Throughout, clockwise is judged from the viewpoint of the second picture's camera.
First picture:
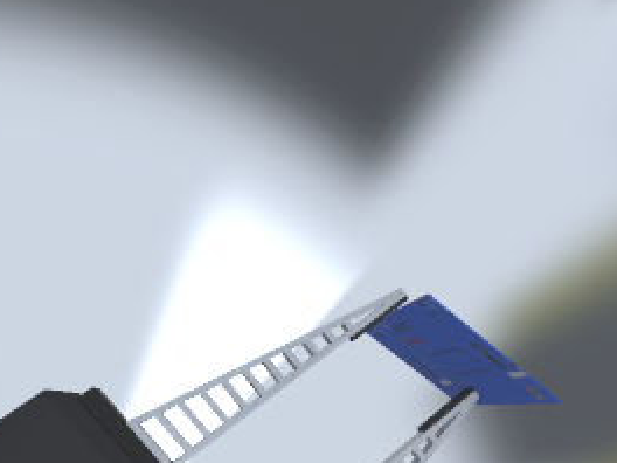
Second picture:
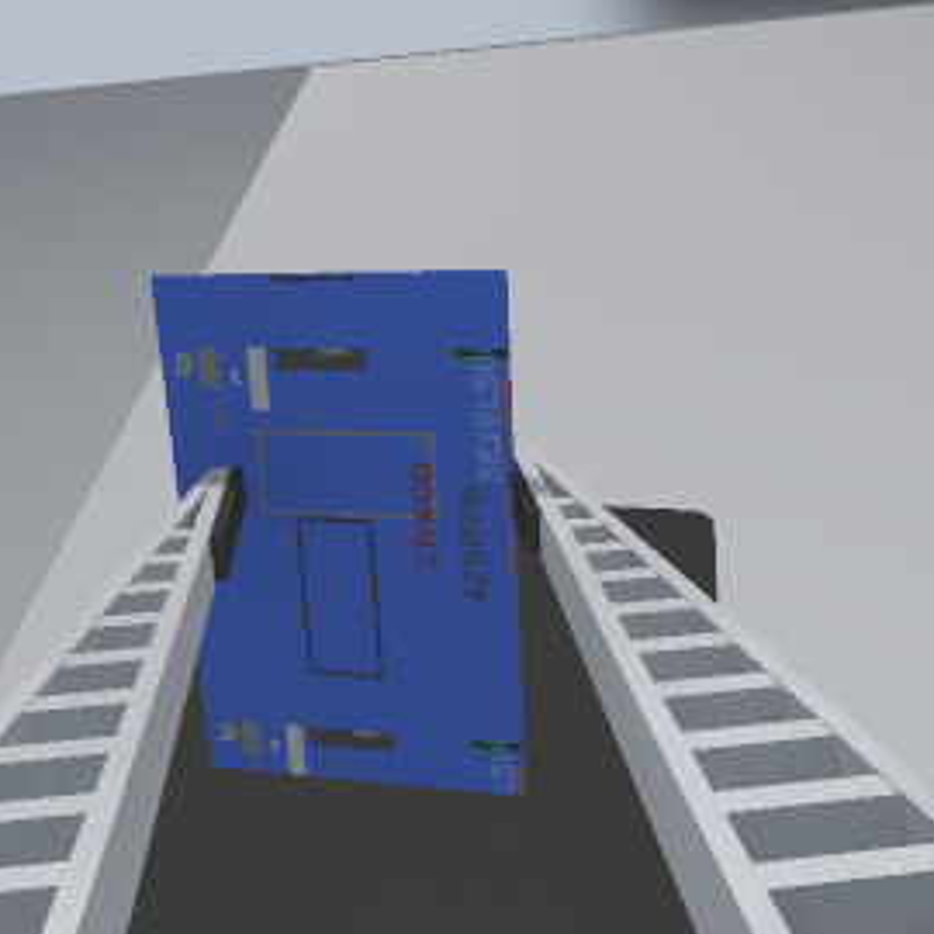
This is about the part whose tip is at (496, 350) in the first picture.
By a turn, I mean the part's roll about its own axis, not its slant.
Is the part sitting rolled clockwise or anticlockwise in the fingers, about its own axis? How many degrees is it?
17° clockwise
